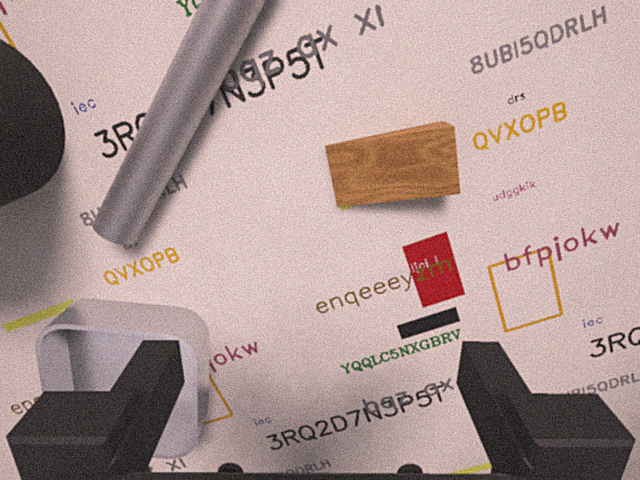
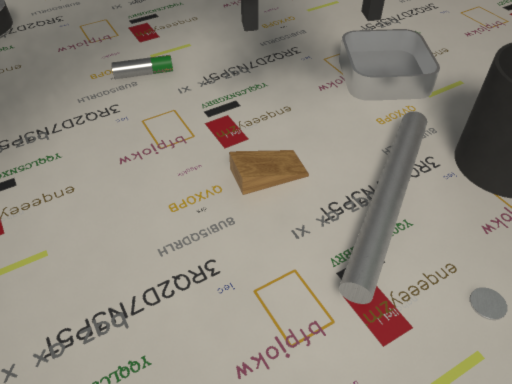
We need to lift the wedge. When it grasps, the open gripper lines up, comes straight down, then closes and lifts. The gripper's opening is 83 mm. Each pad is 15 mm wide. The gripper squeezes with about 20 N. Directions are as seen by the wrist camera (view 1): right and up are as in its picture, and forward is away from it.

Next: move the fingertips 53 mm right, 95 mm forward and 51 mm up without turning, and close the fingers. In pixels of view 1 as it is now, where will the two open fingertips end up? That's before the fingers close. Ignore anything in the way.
[342, 211] and [500, 211]

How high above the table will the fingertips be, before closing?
15 mm

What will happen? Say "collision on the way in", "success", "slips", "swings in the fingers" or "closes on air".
closes on air

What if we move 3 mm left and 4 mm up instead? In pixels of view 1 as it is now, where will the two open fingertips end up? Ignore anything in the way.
[172, 345] and [446, 346]

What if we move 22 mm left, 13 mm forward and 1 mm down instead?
[128, 349] and [377, 350]
